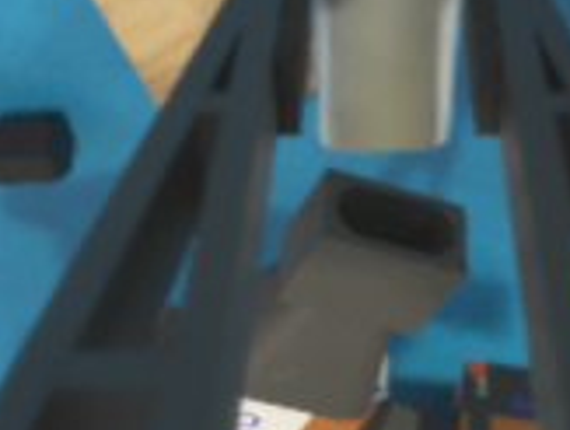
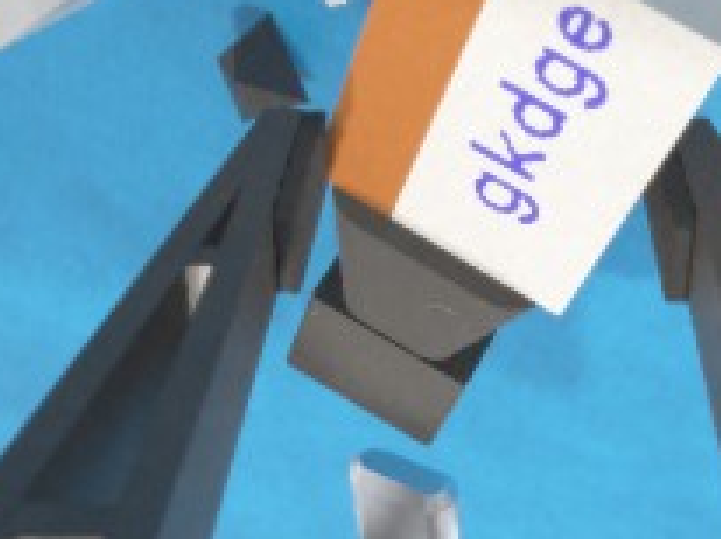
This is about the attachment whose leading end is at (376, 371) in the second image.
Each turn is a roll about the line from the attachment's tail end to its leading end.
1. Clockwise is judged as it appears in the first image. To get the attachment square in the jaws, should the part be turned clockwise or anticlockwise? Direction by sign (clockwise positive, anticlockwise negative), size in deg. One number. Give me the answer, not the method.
23

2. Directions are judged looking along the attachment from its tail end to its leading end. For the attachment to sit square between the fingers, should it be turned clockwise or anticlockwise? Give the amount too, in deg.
23° anticlockwise
